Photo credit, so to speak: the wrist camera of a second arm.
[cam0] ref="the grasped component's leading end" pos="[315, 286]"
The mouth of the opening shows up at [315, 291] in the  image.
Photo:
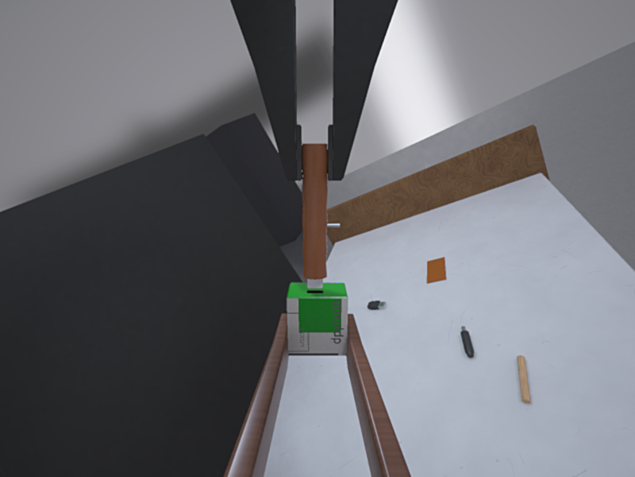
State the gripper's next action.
It's lined up and straight, so slide it straight in.

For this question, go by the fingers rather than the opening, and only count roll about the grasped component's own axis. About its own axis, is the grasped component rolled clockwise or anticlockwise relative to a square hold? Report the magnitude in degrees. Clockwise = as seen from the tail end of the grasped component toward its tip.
Hard to tell from this view: somewhere between 8° clockwise and 23° anticlockwise. I'd look again from closer, or from another side.

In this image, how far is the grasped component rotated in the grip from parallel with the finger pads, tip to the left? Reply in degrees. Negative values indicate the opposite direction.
0

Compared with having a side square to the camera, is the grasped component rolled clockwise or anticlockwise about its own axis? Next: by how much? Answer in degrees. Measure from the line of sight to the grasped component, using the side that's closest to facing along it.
Unclear from this view: probably between 20° clockwise and 11° anticlockwise. I'd look again from closer, or from another side.

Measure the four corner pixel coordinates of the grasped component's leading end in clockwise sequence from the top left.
[307, 285], [322, 285], [322, 288], [307, 288]

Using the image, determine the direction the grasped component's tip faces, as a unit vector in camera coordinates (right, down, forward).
[0.00, 0.97, 0.25]

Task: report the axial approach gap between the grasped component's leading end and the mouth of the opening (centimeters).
0.26 cm

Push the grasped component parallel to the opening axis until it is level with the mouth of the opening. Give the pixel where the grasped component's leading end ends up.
[315, 291]
